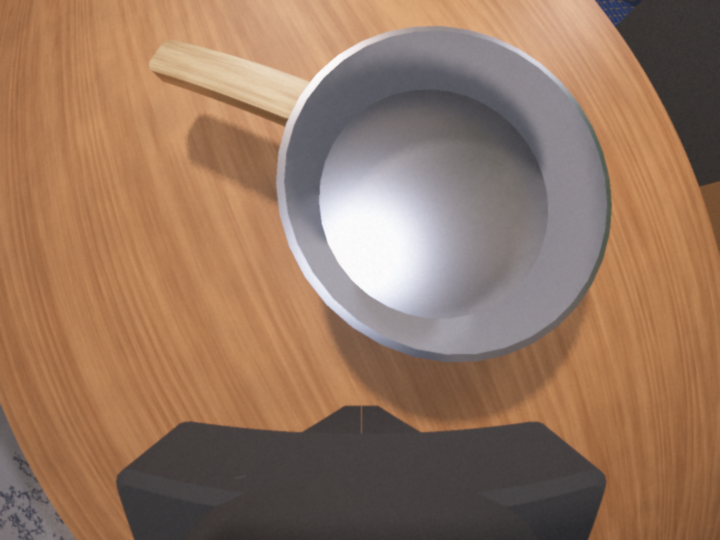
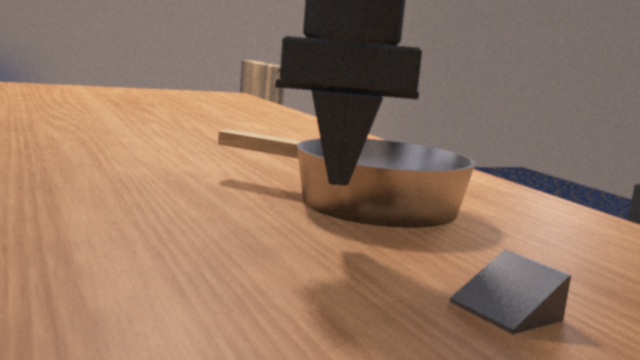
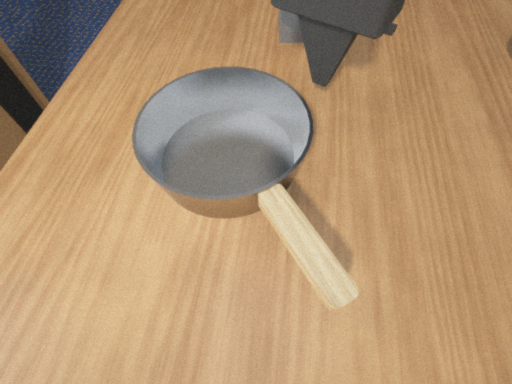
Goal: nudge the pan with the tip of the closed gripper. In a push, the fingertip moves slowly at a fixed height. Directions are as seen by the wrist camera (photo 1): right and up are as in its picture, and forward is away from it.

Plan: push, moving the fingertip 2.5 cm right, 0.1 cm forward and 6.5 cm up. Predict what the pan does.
It slides along with almost no turn.
